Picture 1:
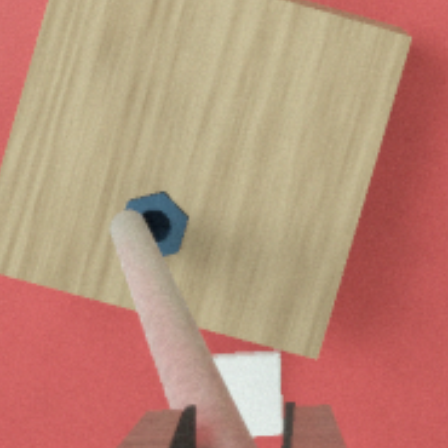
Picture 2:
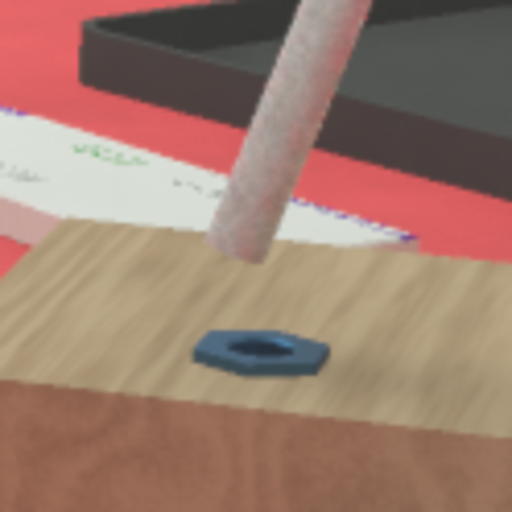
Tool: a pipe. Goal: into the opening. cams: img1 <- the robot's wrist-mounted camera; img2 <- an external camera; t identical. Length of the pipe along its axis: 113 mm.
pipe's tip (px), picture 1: x=127, y=226
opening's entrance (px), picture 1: x=152, y=227
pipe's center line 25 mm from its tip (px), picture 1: x=142, y=261
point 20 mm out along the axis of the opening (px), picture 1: x=133, y=256
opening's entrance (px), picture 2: x=261, y=346
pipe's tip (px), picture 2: x=234, y=251
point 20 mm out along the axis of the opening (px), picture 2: x=267, y=189
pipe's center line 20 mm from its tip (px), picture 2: x=294, y=105
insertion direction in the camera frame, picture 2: [-0.02, 0.99, 0.11]
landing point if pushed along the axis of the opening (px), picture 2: x=230, y=337
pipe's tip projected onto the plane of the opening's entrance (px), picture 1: x=138, y=212
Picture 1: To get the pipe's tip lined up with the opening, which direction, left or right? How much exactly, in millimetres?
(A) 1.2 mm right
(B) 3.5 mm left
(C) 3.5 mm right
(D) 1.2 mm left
C
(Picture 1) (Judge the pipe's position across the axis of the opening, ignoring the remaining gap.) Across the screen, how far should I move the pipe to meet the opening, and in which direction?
3.5 mm to the right
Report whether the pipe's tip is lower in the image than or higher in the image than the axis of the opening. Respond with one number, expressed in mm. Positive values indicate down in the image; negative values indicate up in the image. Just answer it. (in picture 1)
-3.7
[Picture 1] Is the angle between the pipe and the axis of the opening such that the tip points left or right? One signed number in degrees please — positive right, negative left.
-20
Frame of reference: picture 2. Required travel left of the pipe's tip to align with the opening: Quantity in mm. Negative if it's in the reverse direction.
-3.8
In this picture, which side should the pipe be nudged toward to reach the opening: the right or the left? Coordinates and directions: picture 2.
It should be nudged toward the right.
